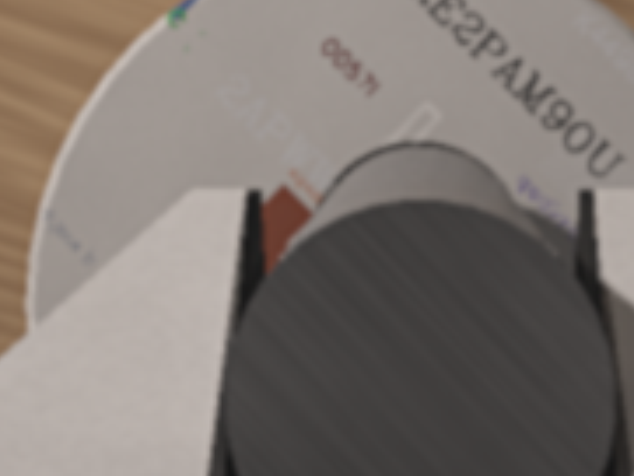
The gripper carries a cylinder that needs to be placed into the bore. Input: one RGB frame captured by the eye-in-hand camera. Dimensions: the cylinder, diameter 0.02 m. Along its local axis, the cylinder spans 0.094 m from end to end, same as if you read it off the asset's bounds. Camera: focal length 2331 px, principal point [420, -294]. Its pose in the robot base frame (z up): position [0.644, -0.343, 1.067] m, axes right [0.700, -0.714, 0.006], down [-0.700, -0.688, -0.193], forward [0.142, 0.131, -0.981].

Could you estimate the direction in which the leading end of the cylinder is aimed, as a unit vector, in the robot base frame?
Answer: [0.03, 0.02, -1.00]

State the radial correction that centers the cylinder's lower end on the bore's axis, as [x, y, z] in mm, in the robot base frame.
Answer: [-0.1, 0.2, 0.0]

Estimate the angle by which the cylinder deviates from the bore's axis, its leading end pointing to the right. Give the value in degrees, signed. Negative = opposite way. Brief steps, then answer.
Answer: Leading end at [420, 257]
50 mm back along its center line: [420, 311]
If it were straight, that would be at [424, 285]
The difference has a component of 4.4 px to the left
At about 14.31 px/mm, that's 4.4 / 14.31 = 0.3 mm
Its rear end leans asin(0.3 / 50) = 0° that way
Answer: 0

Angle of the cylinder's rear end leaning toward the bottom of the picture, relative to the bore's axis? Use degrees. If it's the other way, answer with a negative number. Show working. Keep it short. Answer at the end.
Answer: Leading end at [420, 257]
50 mm back along its center line: [420, 311]
If it were straight, that would be at [424, 285]
The difference has a component of 26.7 px toward the bottom of the picture
At about 14.74 px/mm, that's 26.7 / 14.74 = 1.8 mm
Its rear end leans asin(1.8 / 50) = 2° that way, so its leading end points toward the top of the picture
Answer: +2
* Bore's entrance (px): [417, 254]
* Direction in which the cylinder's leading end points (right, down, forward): [0.00, 0.16, 0.99]
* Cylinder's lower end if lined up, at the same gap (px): [418, 256]
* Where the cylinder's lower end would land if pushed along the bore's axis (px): [420, 255]
